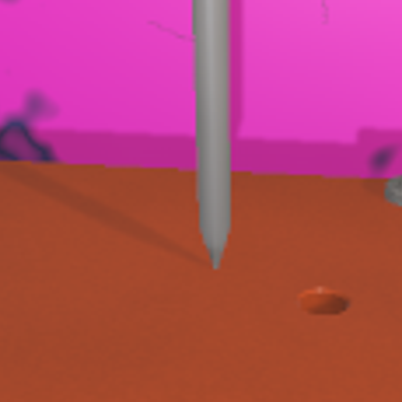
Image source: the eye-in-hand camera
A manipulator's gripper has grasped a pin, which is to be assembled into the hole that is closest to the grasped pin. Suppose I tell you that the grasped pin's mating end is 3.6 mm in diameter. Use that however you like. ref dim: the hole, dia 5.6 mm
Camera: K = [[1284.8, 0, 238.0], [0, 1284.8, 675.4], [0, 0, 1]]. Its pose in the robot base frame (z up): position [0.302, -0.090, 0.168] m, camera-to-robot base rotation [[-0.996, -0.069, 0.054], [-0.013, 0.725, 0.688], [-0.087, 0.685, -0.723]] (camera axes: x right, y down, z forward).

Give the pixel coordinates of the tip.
[215, 267]
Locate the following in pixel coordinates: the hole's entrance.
[323, 301]
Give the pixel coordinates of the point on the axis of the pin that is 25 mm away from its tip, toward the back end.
[211, 43]
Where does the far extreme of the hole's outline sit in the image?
[323, 290]
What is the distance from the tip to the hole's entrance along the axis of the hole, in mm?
0 mm
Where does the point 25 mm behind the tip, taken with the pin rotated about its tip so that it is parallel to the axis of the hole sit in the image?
[216, 36]
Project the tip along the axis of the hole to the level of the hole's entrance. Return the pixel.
[215, 269]
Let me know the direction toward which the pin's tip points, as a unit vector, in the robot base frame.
[-0.01, 1.00, -0.08]
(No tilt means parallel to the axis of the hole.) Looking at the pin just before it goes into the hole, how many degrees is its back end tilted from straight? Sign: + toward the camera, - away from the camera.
+4°
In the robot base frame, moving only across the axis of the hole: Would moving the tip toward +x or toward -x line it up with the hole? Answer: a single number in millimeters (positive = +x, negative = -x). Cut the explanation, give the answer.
-13
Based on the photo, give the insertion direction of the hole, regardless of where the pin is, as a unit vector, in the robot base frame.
[0.00, 1.00, 0.00]
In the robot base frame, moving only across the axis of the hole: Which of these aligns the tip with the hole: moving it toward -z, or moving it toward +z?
+z
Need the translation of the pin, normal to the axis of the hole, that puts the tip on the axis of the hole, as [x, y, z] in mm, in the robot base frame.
[-12.7, 0.0, 6.5]
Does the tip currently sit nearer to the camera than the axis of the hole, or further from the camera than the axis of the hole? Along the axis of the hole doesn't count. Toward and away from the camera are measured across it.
Further
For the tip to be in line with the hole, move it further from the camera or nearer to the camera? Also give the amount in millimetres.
Nearer, 7 mm
